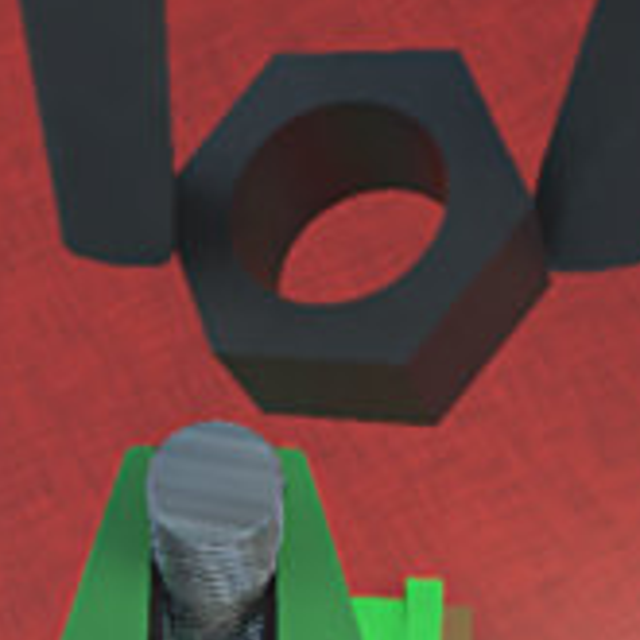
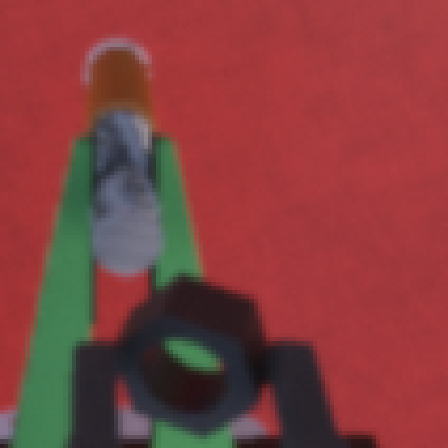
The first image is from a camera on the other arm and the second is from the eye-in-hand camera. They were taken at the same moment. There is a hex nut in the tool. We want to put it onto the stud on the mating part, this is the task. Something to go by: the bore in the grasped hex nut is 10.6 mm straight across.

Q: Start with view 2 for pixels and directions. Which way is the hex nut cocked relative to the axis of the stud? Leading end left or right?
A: right
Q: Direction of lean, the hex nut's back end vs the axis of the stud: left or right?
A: left
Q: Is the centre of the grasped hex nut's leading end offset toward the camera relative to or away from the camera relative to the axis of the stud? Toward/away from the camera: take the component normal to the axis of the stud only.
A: away
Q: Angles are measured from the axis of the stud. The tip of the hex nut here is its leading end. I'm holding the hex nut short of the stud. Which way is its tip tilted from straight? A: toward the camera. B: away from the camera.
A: A
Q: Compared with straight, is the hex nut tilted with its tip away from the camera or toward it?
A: It's tilted with its tip toward the camera.
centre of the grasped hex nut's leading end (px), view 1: (375, 280)
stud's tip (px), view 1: (215, 478)
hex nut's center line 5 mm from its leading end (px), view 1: (352, 235)
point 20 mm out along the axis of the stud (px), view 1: (213, 315)
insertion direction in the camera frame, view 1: [-0.01, 0.42, 0.91]
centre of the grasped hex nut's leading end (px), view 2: (202, 334)
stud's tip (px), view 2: (127, 244)
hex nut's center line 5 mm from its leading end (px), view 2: (191, 359)
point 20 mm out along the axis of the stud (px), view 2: (131, 319)
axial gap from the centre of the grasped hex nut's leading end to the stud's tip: 24 mm
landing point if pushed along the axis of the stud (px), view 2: (189, 245)
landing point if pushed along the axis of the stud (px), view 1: (338, 480)
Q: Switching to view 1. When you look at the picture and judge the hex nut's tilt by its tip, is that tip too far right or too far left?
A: The tip is too far right.
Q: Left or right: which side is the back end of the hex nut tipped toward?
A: Left
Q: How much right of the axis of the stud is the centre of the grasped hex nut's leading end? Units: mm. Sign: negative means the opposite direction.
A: 9
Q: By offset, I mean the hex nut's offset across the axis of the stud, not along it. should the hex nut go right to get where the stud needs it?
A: no
